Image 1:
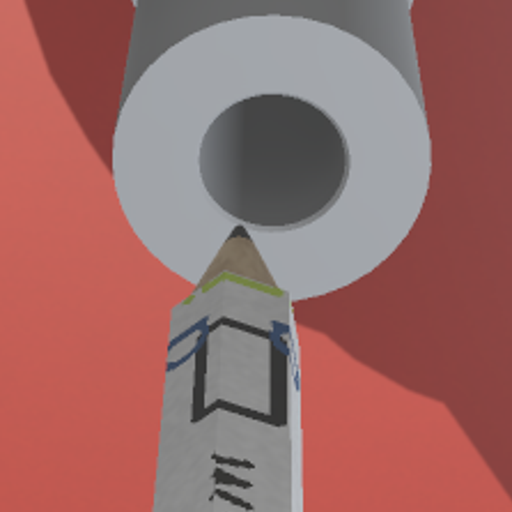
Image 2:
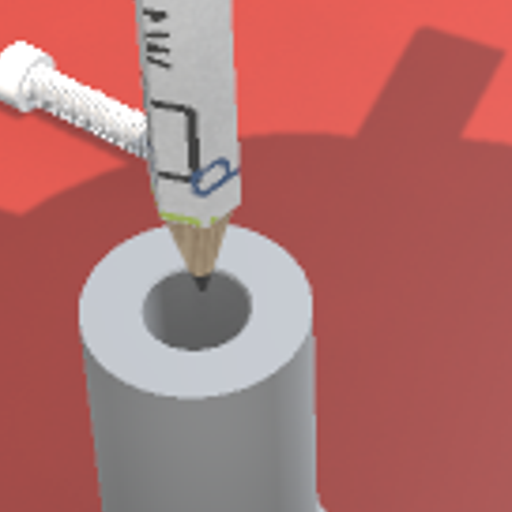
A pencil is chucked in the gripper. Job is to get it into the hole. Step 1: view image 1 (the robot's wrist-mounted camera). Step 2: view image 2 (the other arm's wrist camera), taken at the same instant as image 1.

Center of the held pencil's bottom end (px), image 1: (239, 230)
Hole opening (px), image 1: (272, 163)
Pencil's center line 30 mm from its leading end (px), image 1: (230, 487)
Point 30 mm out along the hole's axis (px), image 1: (271, 394)
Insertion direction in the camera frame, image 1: [-0.04, -0.41, 0.91]
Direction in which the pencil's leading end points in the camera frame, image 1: [-0.04, -0.41, 0.91]
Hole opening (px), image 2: (195, 307)
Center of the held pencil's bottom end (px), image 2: (202, 288)
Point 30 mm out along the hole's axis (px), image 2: (179, 89)
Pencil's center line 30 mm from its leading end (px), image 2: (186, 62)
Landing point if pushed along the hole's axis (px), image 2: (205, 330)
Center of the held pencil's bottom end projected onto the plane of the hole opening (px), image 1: (241, 189)

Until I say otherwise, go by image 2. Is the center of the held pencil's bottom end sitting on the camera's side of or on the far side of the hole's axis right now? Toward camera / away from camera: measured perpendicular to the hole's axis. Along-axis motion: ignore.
Camera's side

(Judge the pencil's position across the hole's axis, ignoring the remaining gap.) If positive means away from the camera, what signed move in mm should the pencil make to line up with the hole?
+3.0 mm
